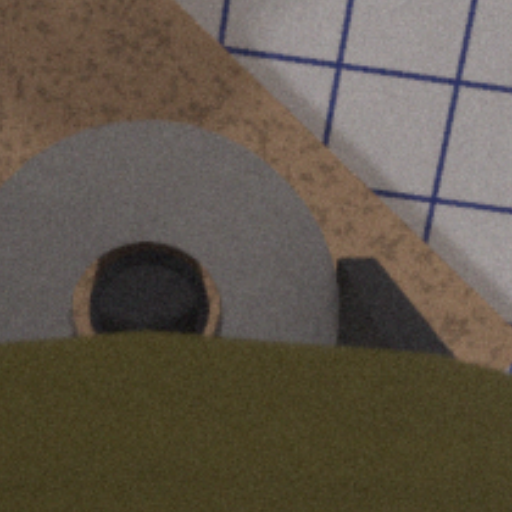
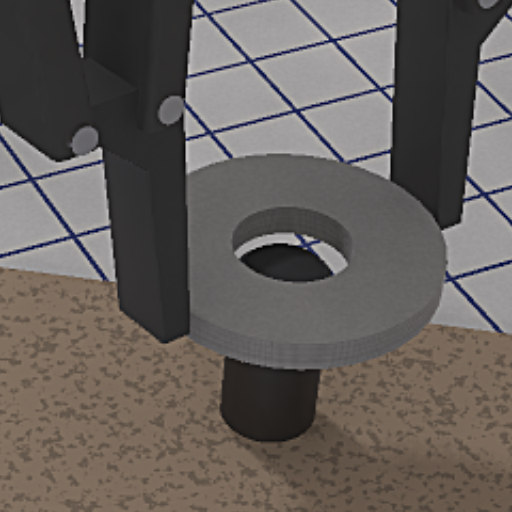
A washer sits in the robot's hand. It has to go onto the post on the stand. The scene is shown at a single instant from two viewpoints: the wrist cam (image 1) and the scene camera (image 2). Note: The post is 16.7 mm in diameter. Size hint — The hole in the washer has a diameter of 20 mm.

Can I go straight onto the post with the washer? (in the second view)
Yes. It's lined up and straight, so slide it straight on.
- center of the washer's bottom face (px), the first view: [146, 304]
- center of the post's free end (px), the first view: [149, 312]
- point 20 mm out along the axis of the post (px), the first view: [149, 361]
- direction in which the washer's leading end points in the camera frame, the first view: [0.00, -0.21, 0.98]
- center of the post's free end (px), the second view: [283, 268]
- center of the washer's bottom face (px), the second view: [289, 270]
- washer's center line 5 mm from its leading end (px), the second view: [292, 247]
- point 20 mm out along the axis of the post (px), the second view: [294, 171]
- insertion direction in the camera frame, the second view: [0.01, 0.74, 0.67]
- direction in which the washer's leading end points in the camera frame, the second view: [0.01, 0.74, 0.67]
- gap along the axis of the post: 0.1 mm
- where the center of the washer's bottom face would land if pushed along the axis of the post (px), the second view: [289, 271]
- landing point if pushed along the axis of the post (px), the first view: [146, 304]
